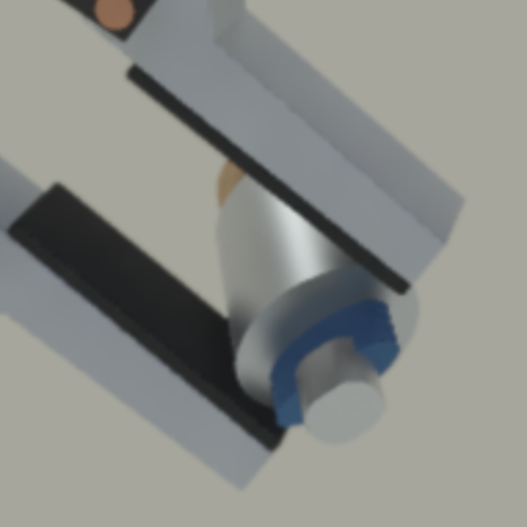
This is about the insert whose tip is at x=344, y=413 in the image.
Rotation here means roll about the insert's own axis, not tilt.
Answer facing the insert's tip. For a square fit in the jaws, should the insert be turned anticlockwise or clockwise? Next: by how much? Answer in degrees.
18° anticlockwise
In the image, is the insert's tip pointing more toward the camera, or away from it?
Toward
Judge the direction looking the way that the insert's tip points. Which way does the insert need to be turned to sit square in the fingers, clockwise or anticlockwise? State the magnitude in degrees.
18° clockwise
